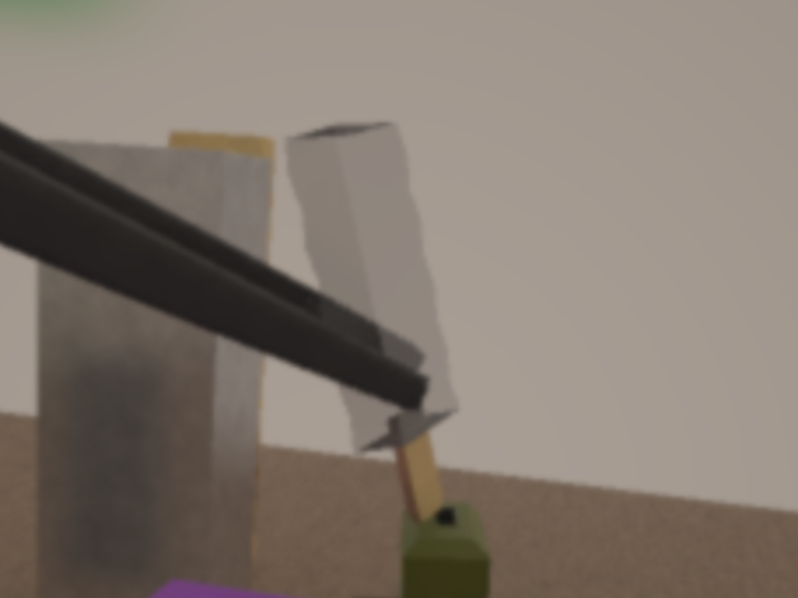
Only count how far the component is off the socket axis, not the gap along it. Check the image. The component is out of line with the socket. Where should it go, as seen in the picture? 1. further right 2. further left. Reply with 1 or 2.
1
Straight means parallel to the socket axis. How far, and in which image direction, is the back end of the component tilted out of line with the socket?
14° to the left
